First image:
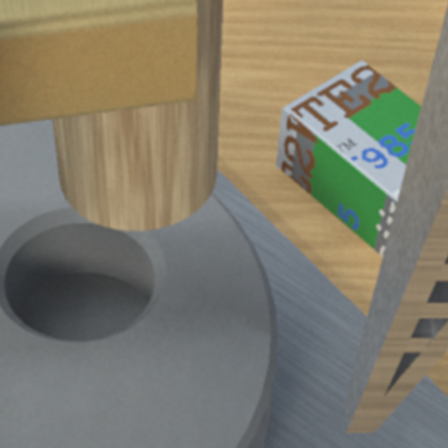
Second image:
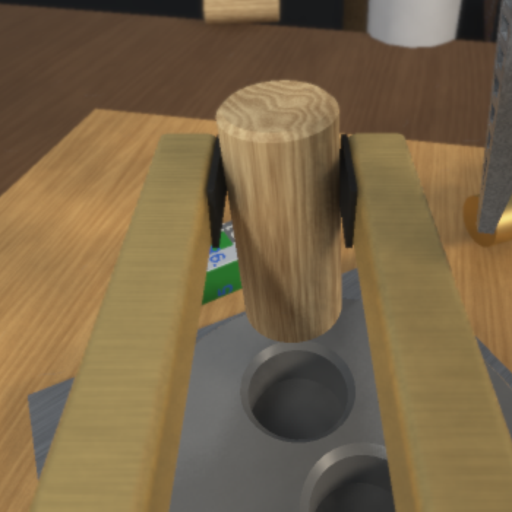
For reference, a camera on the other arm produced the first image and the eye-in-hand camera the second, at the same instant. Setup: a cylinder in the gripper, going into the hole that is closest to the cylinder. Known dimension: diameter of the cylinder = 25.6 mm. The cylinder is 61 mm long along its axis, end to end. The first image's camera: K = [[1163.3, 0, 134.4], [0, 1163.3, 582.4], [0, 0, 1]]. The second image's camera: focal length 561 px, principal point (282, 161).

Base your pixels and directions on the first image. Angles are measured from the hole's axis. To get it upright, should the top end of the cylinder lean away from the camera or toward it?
toward
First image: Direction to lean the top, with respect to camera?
Toward the camera.
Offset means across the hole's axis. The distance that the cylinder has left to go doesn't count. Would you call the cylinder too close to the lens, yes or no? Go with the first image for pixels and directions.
No
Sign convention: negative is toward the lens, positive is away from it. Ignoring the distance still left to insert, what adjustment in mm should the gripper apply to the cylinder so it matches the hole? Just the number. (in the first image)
-1.7
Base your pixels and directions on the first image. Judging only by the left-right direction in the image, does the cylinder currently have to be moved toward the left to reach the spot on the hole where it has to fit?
Yes
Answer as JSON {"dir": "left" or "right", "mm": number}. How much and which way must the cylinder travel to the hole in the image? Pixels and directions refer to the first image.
{"dir": "left", "mm": 11.0}
